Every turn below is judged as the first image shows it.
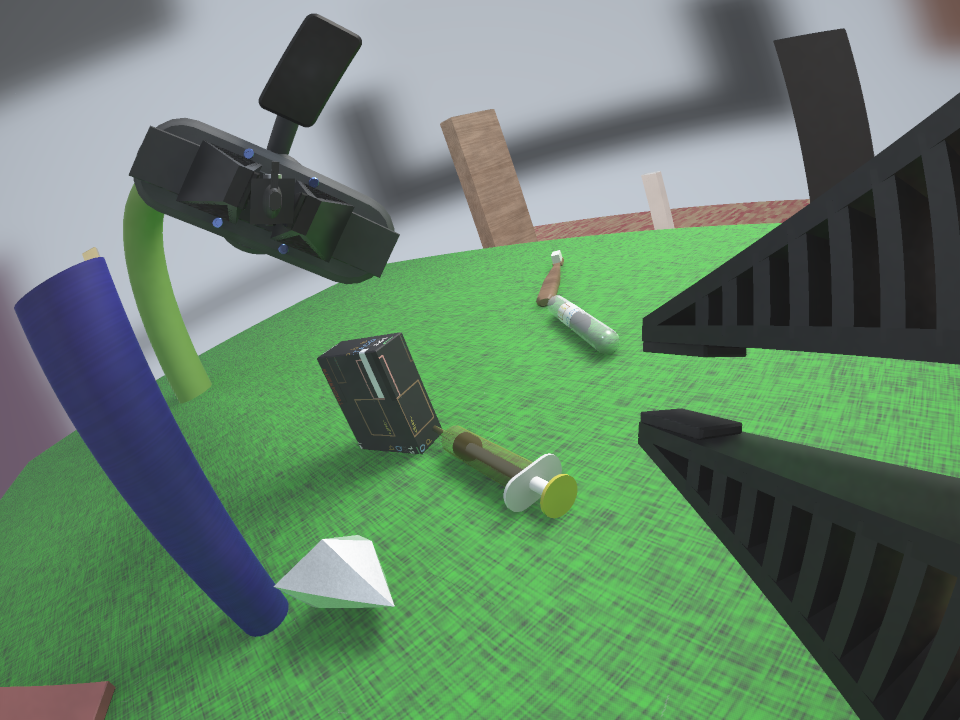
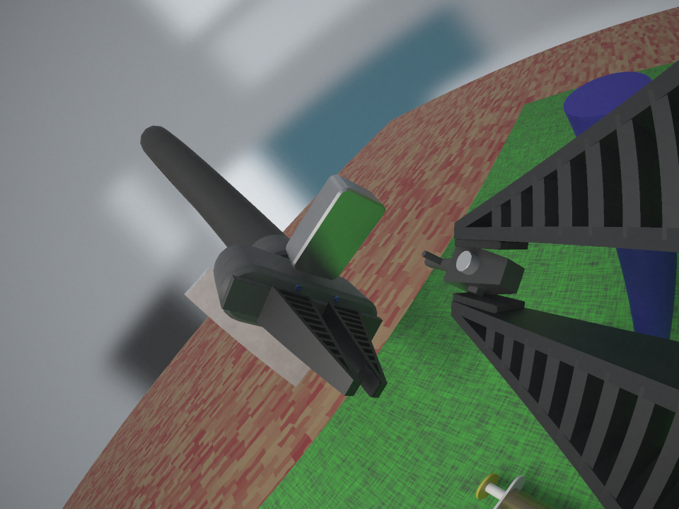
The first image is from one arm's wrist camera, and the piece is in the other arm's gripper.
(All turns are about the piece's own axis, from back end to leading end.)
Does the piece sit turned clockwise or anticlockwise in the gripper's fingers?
anticlockwise
